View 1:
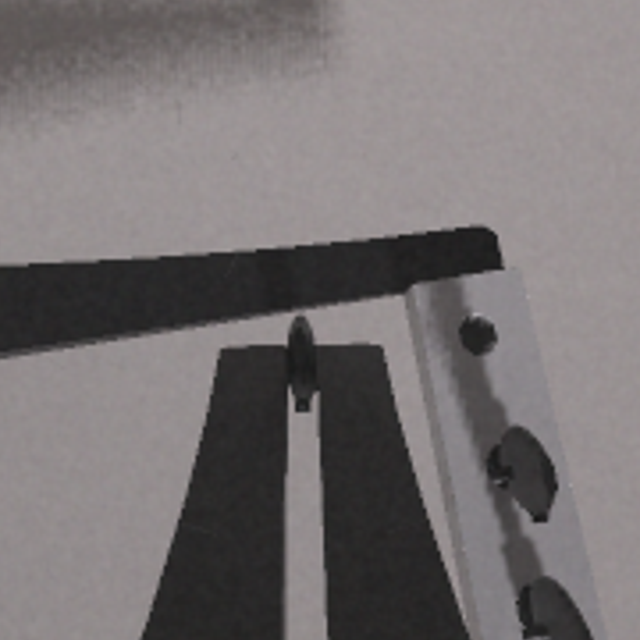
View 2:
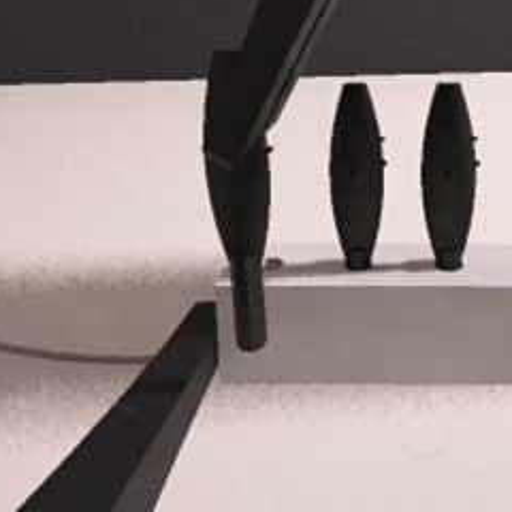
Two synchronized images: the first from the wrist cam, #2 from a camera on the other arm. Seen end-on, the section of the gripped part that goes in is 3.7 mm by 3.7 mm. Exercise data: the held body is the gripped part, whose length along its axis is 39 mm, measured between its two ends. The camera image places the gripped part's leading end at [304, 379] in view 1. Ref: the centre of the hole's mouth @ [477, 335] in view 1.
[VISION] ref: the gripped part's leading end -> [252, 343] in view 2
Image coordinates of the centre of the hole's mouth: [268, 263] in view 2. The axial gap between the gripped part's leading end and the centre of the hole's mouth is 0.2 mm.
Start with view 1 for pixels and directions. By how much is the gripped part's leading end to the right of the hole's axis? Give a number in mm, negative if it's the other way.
-20.8
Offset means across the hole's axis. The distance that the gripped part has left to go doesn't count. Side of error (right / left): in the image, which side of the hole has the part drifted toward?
Left
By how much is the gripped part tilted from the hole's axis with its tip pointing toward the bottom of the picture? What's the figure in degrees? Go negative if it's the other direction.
2
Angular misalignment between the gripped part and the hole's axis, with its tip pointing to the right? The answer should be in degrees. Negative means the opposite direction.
0
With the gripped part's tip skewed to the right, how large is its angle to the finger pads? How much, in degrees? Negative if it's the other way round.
0
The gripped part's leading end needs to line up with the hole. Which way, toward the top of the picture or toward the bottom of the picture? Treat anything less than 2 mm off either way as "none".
up
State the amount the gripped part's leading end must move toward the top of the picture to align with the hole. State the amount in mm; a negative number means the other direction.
4.8
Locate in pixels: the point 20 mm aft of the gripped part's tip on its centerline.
[302, 365]
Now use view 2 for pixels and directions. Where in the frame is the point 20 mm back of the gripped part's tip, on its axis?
[239, 197]
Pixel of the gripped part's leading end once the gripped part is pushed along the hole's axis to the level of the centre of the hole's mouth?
[252, 345]
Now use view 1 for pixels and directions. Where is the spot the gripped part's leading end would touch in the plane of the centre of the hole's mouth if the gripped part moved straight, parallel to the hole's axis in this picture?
[304, 379]
